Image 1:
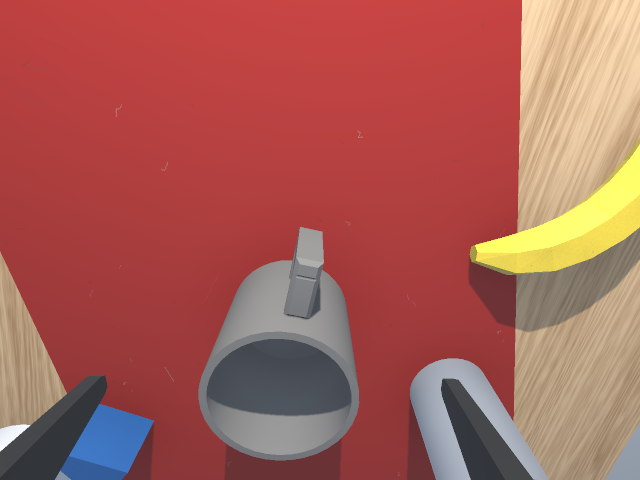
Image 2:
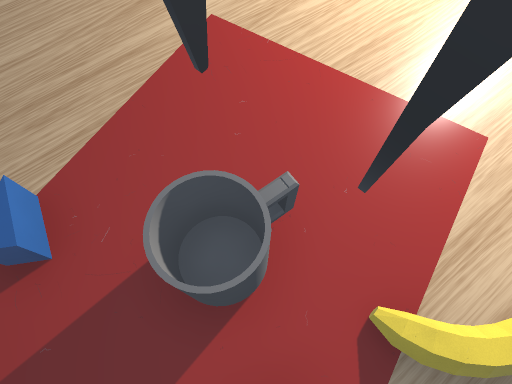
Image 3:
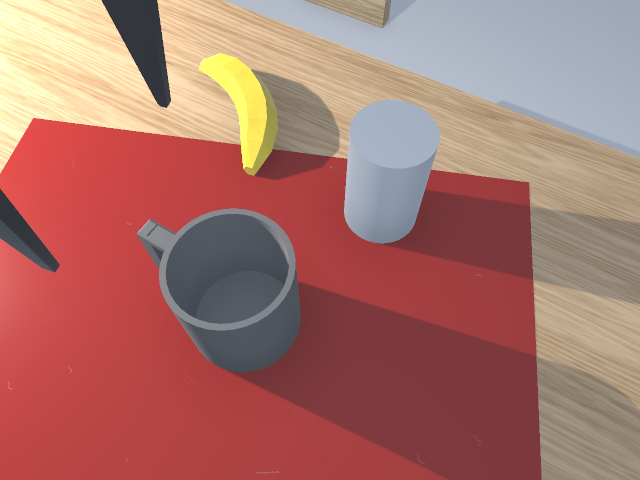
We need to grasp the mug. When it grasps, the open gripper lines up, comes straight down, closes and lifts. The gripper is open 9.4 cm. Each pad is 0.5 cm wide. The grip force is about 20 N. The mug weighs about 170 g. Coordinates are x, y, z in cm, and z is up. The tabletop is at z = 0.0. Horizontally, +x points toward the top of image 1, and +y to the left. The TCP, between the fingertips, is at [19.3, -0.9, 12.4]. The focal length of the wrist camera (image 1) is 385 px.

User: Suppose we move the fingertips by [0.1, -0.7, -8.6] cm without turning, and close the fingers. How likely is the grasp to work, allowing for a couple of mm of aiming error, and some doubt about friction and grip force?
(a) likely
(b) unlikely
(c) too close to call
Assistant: a

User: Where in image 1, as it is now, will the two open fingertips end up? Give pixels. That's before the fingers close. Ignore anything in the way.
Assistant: [211, 258] and [402, 261]

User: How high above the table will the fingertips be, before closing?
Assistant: 3.7 cm

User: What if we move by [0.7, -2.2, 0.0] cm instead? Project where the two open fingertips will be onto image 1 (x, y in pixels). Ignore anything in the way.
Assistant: [182, 358] and [523, 361]

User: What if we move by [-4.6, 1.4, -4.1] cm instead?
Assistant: [144, 404] and [367, 406]

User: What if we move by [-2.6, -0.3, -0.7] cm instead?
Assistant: [141, 431] and [434, 433]

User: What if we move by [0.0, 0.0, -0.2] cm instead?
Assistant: [109, 376] and [439, 379]
